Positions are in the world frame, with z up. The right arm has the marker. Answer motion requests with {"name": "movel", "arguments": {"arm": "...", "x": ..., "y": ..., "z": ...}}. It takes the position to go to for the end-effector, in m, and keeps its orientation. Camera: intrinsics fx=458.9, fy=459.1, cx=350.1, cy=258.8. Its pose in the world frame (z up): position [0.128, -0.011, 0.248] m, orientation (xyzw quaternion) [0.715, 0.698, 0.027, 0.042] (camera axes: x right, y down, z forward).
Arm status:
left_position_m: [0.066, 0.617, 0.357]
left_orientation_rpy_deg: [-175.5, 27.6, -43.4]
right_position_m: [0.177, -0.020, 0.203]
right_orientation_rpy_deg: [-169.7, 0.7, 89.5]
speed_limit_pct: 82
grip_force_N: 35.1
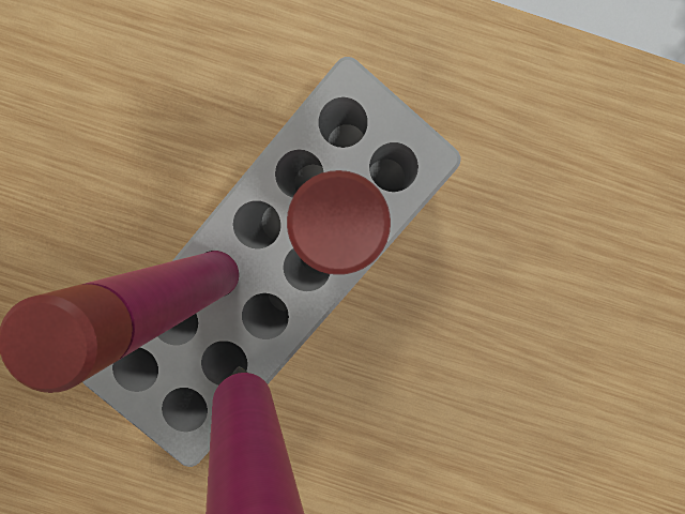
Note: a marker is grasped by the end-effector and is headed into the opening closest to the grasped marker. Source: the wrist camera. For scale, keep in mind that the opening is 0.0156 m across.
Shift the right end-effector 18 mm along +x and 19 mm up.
{"name": "movel", "arguments": {"arm": "right", "x": 0.195, "y": -0.020, "z": 0.222}}
